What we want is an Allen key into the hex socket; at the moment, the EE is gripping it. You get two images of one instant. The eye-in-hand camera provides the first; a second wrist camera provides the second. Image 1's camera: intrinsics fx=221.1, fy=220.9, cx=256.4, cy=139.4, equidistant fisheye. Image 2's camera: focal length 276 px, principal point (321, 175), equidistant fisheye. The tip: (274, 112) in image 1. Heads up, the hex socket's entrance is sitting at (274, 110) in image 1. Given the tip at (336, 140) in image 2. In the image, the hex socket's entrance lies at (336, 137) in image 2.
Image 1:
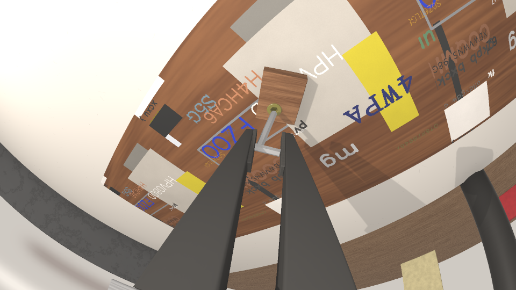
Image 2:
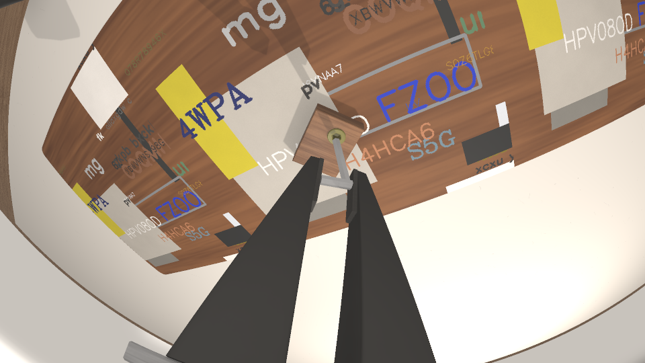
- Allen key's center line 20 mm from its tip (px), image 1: (267, 128)
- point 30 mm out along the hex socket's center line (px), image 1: (271, 135)
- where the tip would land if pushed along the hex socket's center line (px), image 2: (336, 137)
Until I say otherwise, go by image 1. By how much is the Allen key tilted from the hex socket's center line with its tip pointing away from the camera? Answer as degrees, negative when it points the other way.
-1
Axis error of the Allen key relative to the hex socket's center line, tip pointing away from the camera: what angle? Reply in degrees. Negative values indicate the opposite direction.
-1
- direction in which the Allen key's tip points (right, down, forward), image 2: [-0.09, -0.64, 0.76]
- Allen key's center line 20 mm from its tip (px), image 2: (340, 160)
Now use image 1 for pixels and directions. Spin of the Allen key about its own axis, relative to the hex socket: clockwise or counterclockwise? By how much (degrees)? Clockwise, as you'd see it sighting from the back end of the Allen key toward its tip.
Unclear from this view: somewhere between 14 deg clockwise and 20 deg counterclockwise. A closer look or another angle would help.
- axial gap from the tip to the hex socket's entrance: 4 mm
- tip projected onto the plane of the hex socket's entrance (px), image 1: (274, 110)
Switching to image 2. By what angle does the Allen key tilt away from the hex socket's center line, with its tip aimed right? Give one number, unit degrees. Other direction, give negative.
-11
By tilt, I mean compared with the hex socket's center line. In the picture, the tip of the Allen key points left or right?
left
